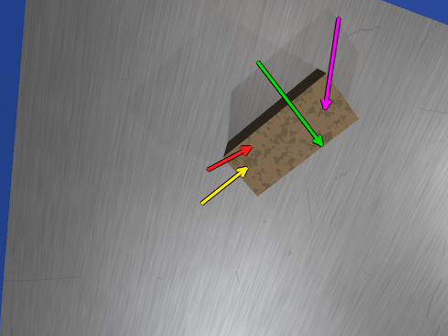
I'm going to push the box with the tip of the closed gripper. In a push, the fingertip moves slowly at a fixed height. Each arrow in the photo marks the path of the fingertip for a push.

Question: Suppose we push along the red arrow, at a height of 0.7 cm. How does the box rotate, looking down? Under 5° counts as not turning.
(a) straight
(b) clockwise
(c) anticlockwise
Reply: a

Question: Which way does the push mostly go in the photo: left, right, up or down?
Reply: right

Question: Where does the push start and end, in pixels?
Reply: From (208, 169) to (249, 147)
